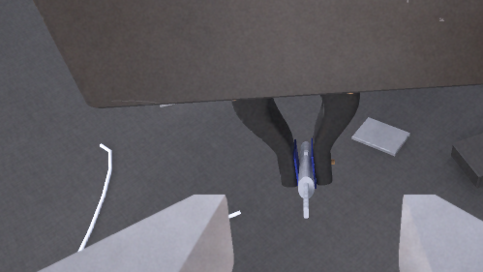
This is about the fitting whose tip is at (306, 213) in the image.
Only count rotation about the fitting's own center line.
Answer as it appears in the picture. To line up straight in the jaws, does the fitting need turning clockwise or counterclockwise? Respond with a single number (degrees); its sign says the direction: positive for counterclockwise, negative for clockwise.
5

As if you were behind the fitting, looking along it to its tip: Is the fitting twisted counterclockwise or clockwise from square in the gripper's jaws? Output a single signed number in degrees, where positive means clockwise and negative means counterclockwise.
-5

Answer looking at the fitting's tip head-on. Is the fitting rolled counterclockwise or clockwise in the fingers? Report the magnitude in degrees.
5 deg clockwise
